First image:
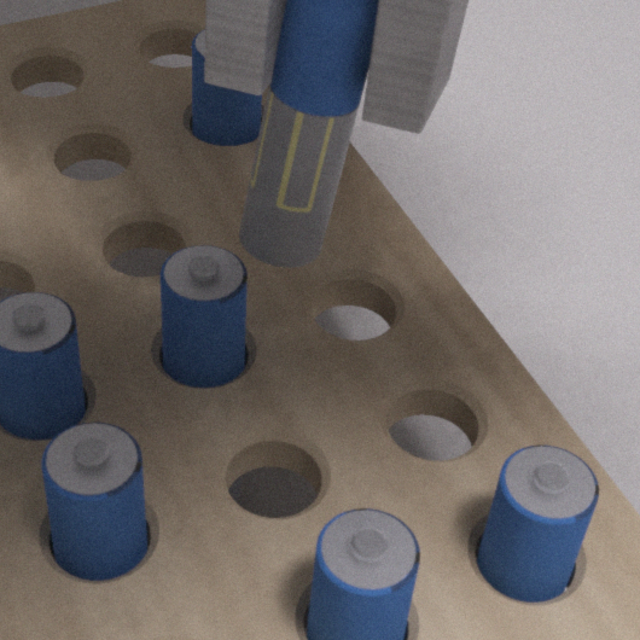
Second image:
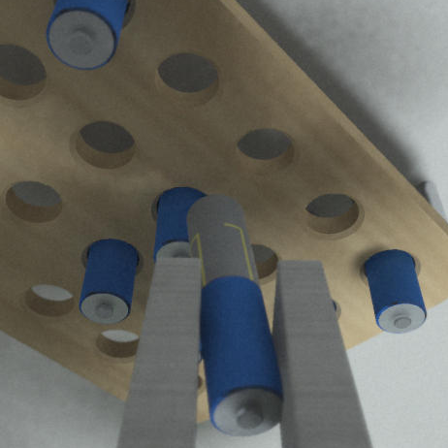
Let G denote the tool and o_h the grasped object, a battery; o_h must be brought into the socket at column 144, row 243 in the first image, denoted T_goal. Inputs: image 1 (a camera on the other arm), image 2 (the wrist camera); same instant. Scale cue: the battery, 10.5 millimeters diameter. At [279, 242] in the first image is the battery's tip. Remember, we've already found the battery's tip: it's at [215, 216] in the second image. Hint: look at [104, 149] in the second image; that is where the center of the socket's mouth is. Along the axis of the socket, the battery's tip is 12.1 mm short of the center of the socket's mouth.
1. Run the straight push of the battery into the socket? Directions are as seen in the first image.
No. Swing the battery's tail end 8° to the left and 3° toward the viewer, pivoting on its tip. Shift the battery 17.7 mm to the left and 12.9 mm away from the viewer. Then guide it straight in.
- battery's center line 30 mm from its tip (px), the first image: [329, 30]
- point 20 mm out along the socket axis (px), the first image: [138, 125]
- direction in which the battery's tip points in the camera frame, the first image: [-0.19, 0.71, 0.67]
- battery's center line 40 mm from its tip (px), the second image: [245, 389]
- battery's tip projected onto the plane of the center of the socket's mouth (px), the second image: [215, 174]
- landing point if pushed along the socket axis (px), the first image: [275, 310]

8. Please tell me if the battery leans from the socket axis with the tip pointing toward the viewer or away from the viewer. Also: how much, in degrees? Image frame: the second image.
away, 7°
